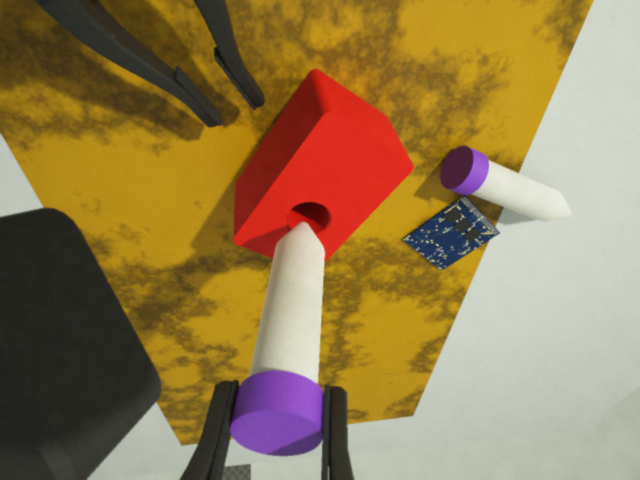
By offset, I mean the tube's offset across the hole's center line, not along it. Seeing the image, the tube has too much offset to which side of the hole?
The left
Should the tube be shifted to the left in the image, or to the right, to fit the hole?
It should be shifted to the right.
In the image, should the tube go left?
No
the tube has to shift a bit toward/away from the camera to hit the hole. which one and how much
away, 3.4 mm
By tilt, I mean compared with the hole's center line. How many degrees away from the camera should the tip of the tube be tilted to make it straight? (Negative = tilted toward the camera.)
-7°
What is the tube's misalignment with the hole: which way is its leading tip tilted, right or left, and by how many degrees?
Right, 9 degrees
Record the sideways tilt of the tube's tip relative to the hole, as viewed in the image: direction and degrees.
Right, 9°
